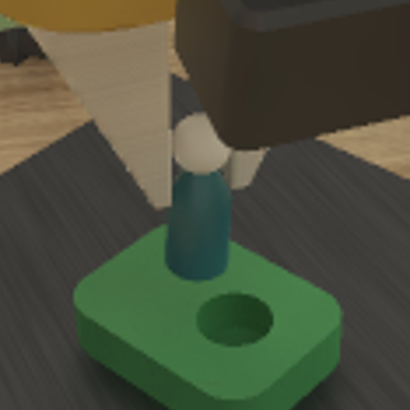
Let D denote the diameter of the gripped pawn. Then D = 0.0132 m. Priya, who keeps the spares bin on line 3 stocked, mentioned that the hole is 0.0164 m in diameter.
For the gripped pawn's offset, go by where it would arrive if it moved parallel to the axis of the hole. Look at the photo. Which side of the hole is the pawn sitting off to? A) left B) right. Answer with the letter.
A
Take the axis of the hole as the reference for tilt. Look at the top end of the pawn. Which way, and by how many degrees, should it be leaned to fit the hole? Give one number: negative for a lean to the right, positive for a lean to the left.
+4°
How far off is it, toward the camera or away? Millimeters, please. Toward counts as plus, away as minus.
-3.9 mm
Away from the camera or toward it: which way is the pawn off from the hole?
away
